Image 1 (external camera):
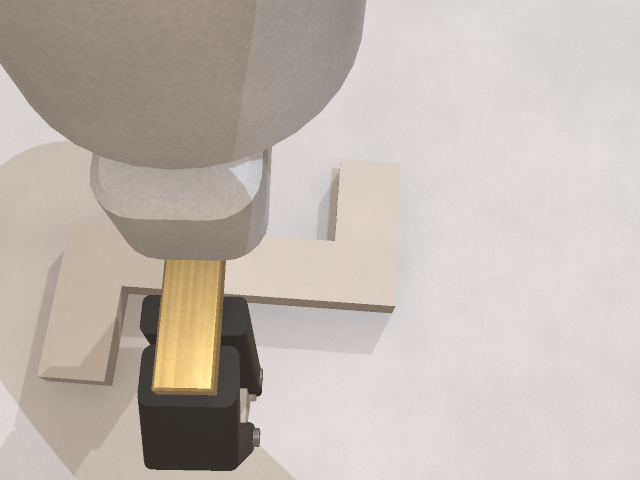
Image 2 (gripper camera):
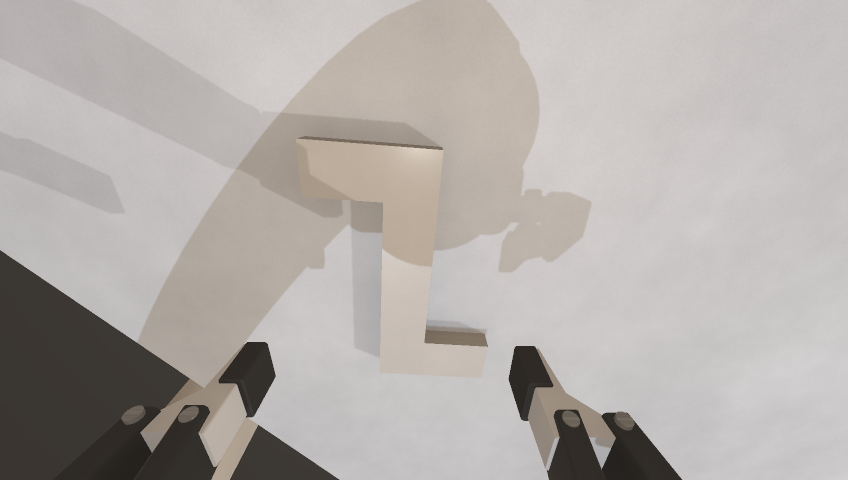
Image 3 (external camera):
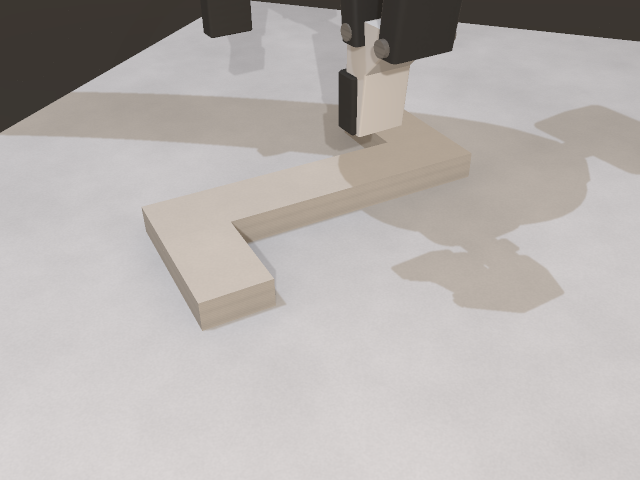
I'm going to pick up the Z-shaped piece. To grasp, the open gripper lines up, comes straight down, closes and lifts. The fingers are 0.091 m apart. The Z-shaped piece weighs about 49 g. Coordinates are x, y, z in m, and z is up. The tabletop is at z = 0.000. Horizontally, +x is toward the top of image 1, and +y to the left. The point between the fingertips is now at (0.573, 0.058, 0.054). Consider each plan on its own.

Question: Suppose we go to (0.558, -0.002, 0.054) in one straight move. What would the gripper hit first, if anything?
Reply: Nothing

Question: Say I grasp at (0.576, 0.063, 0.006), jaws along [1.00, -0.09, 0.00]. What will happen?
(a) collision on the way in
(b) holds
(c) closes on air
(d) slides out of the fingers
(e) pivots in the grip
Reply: b

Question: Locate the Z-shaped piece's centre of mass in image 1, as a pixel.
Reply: (231, 267)

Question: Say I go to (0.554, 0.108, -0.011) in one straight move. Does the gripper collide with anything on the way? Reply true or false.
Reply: true

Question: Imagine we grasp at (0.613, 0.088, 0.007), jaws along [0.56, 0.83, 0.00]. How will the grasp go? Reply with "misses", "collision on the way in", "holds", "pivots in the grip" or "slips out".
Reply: collision on the way in

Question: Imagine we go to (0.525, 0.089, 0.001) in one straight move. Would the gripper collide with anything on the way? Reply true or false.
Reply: true

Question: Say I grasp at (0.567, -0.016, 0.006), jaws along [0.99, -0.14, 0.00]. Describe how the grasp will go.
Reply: The fingers miss it, and close on air.

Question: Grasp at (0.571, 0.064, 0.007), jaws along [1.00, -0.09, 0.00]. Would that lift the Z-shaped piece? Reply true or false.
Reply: true

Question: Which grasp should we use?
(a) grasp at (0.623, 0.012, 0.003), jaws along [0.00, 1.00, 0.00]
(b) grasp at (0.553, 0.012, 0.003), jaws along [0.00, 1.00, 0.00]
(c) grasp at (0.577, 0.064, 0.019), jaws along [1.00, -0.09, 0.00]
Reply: (a)
